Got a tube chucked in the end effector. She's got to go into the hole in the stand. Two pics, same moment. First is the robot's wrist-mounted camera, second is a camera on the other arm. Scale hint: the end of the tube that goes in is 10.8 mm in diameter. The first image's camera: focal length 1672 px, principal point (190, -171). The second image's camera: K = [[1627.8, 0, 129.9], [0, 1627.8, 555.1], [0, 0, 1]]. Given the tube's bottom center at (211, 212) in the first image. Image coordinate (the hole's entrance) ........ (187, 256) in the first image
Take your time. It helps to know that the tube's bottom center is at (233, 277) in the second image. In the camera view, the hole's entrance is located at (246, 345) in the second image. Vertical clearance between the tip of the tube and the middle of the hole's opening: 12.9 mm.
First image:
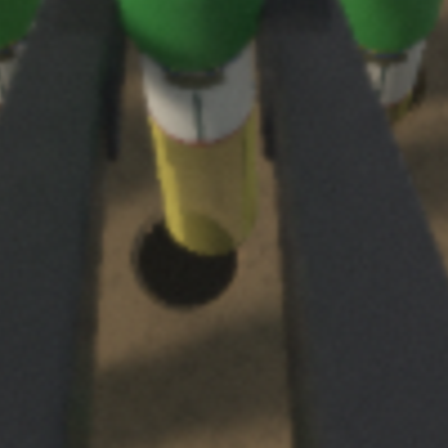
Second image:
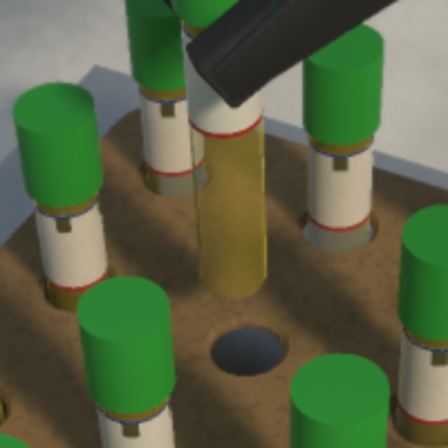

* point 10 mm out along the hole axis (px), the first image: (186, 228)
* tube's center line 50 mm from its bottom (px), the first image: (193, 18)
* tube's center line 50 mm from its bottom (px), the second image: (220, 13)
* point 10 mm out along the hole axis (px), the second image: (245, 301)
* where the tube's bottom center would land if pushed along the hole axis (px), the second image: (235, 334)
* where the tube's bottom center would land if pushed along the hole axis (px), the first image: (212, 248)
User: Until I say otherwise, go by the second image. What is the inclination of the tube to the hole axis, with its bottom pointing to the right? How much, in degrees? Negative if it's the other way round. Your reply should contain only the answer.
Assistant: 0.5
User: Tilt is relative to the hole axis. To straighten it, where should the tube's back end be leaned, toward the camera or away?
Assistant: It should be leaned away from the camera.
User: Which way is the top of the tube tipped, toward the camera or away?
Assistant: toward
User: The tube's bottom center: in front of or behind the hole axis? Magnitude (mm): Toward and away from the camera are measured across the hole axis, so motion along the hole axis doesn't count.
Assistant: behind, 2.7 mm
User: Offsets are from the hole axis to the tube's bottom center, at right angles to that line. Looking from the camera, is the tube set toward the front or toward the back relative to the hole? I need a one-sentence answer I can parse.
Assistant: It is set toward the back.
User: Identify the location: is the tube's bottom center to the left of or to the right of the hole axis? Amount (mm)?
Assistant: left, 1.7 mm
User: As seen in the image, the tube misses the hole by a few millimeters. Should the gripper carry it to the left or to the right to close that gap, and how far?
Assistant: To the right, 1.7 mm
